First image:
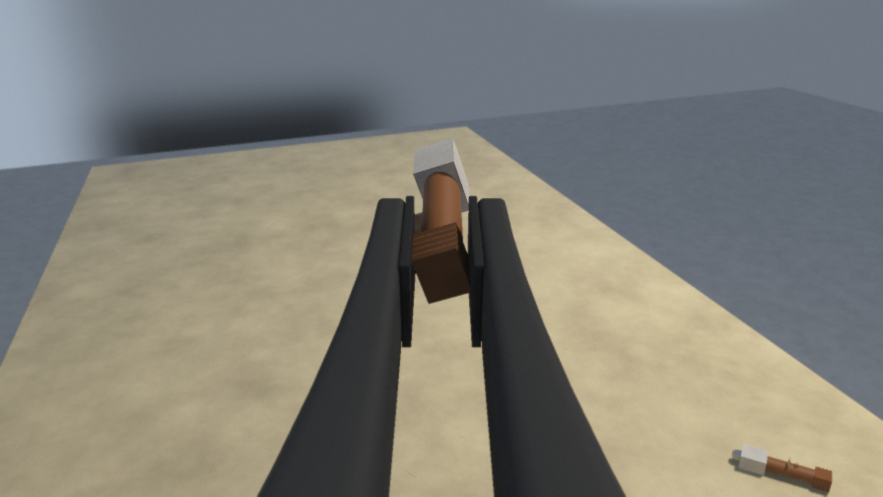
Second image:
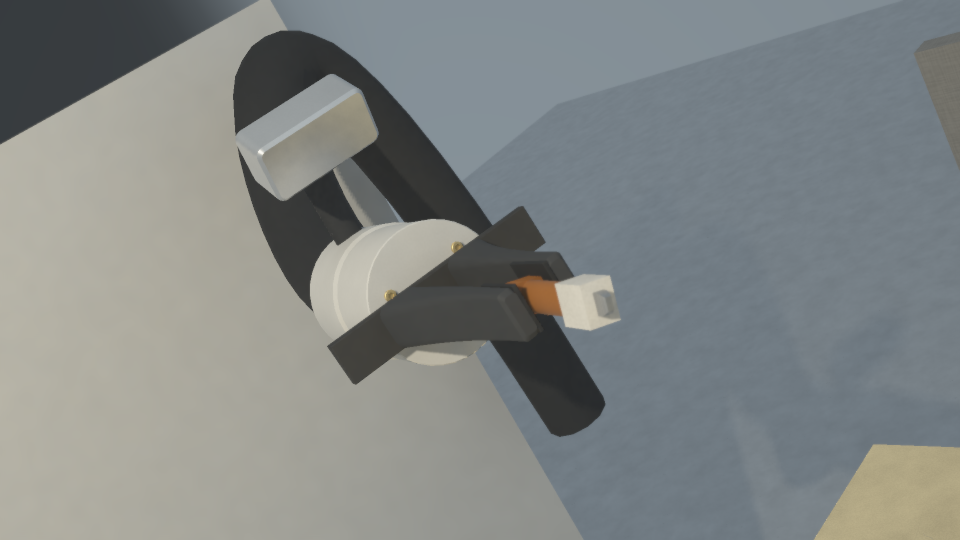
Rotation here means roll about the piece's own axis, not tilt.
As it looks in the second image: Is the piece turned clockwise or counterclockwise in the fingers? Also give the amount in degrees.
18° clockwise
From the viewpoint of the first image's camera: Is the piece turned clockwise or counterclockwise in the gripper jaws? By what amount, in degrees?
18° counterclockwise
